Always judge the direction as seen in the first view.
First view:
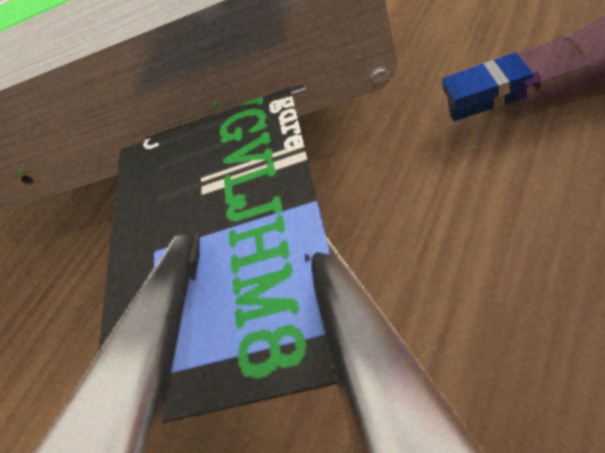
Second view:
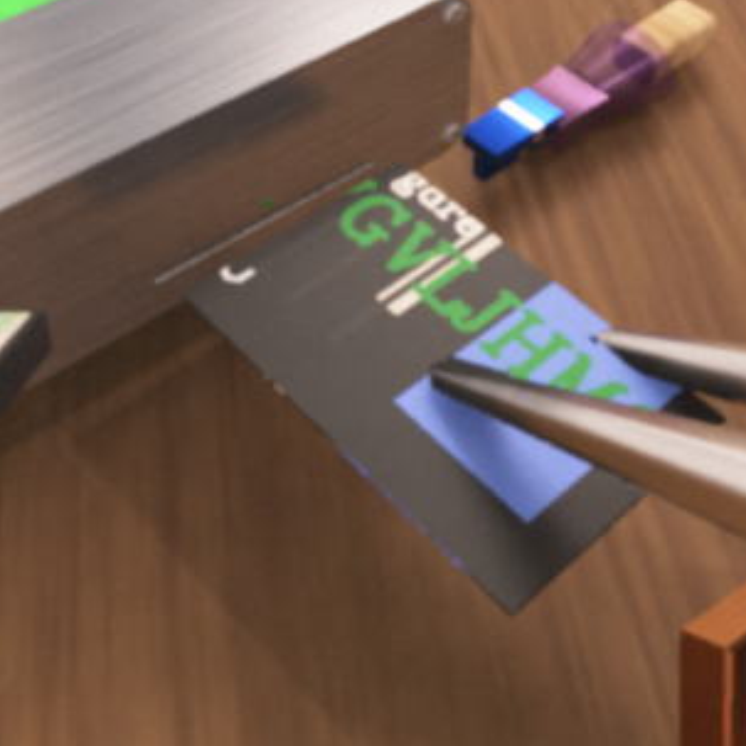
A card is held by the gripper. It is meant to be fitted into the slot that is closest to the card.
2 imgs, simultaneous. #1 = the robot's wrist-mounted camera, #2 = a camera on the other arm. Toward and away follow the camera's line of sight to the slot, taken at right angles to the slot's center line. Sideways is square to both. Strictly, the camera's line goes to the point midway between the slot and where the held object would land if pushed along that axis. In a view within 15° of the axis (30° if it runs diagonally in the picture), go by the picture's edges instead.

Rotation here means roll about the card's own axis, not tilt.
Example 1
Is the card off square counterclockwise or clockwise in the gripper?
counterclockwise
